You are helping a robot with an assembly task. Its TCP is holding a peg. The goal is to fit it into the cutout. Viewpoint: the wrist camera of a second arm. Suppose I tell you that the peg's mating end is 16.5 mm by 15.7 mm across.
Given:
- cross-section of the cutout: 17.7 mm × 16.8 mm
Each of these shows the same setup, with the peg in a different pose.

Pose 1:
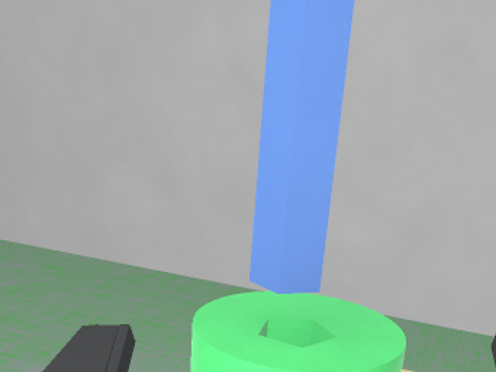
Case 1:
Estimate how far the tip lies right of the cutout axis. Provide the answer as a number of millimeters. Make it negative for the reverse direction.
-3
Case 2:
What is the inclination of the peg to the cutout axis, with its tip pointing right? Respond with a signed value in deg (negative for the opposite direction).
0
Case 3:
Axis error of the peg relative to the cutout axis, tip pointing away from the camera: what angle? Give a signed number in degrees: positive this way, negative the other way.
0
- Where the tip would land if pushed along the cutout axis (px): (283, 318)
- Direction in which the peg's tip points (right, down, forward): [-0.10, 0.93, 0.34]

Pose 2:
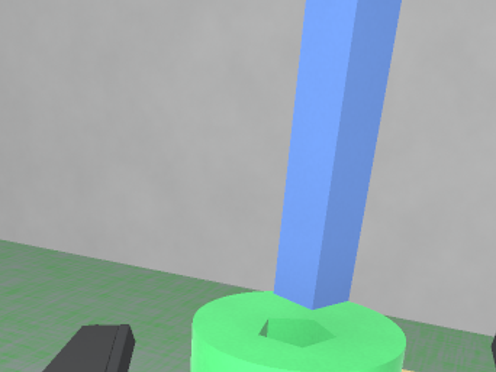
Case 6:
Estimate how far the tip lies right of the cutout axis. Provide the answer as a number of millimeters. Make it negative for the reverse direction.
2
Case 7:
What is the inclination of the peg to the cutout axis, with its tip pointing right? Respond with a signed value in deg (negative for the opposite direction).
-1
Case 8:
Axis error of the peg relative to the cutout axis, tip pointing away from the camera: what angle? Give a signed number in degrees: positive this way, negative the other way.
8
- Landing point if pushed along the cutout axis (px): (306, 330)
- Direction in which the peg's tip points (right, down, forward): [-0.12, 0.87, 0.47]

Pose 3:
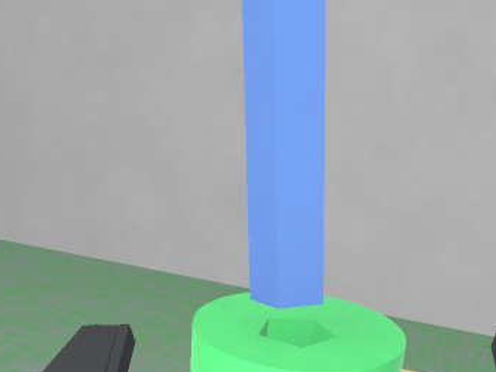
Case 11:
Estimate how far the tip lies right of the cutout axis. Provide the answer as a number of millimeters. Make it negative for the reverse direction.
-2
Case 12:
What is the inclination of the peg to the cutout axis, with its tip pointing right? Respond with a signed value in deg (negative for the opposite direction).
6
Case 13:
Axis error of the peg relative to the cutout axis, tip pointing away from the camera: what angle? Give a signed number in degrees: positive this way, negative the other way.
-4
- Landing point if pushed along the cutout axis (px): (286, 331)
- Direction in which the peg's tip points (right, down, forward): [0.00, 0.96, 0.27]

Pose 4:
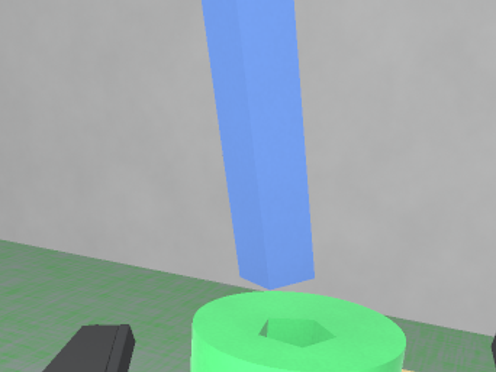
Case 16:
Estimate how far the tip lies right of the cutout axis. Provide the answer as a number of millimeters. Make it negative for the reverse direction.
-5
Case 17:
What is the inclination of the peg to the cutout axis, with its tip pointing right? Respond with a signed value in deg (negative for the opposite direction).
10
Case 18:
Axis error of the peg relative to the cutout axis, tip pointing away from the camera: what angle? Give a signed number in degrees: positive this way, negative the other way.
8
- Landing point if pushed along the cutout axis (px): (274, 330)
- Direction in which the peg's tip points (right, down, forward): [0.07, 0.88, 0.47]

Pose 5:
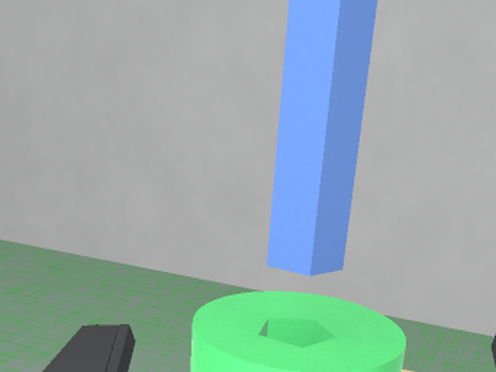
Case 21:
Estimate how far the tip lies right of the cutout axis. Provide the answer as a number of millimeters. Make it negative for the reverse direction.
0
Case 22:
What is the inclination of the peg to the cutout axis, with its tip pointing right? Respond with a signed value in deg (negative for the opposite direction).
0
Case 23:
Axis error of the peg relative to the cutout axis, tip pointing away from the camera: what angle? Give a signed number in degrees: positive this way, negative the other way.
0
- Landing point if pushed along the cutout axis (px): (296, 330)
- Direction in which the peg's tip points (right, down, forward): [-0.10, 0.93, 0.34]

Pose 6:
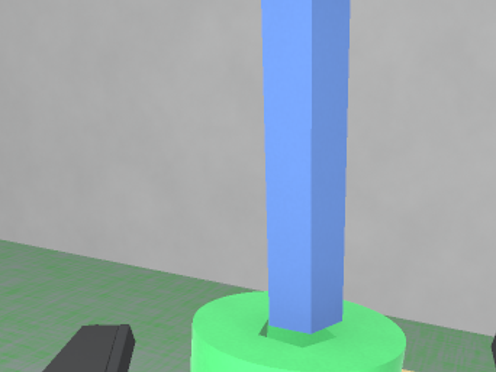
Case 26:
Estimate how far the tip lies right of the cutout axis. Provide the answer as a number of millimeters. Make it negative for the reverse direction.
2
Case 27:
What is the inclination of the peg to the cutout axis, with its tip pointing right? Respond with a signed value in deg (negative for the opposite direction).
6
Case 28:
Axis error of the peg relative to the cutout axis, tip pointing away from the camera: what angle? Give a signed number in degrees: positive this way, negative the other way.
2
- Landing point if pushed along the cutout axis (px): (303, 329)
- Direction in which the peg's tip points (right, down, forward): [0.00, 0.93, 0.38]

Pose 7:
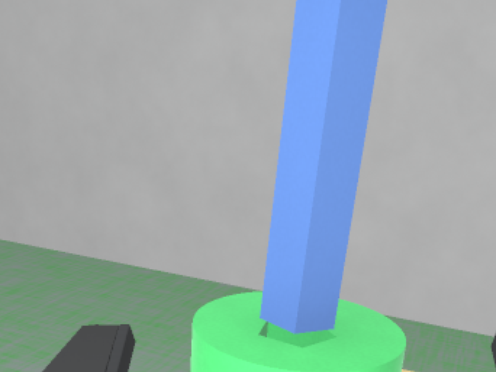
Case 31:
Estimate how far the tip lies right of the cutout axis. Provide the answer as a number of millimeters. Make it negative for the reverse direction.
0
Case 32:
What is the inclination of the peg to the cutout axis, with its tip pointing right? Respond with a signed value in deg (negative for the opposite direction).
-2
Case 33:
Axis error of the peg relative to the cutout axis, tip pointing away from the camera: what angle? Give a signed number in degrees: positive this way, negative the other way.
1
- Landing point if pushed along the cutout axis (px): (296, 330)
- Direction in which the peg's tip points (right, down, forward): [-0.13, 0.93, 0.35]

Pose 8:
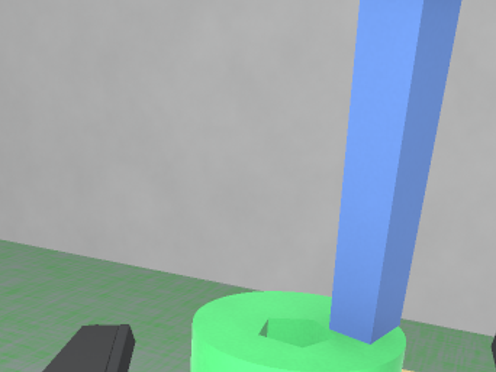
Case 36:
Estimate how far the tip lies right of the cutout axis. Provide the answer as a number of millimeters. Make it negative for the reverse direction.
15
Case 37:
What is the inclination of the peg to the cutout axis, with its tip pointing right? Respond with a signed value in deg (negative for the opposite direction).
1
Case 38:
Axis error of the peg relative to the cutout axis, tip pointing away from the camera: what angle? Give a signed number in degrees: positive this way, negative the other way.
20
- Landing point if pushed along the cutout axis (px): (360, 331)
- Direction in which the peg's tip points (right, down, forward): [-0.05, 0.77, 0.63]
